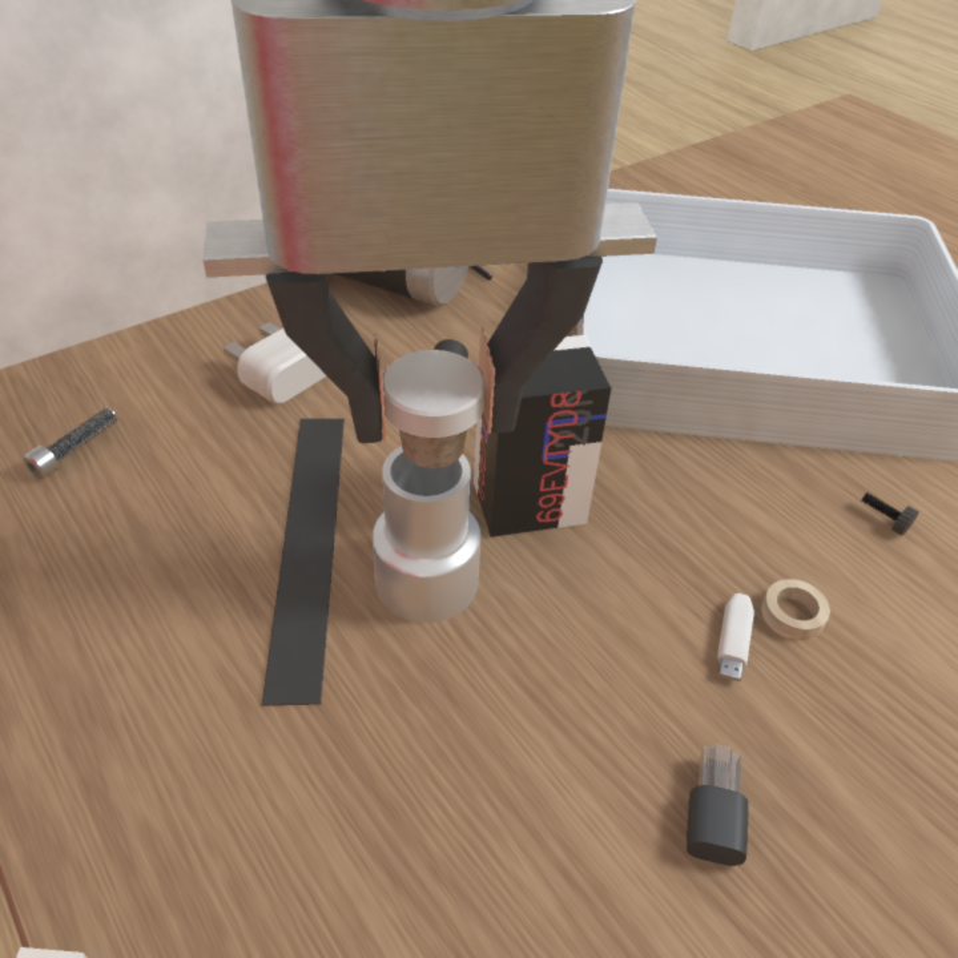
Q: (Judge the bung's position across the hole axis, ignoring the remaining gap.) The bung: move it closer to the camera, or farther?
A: Closer
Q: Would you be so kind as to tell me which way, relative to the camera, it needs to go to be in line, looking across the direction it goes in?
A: Toward the camera
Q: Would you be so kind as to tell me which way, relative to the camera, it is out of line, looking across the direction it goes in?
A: Away from the camera
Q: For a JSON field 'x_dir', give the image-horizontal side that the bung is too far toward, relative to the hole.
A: right
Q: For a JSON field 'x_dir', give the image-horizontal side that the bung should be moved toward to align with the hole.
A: left
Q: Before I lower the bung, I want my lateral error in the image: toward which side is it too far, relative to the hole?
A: The right.
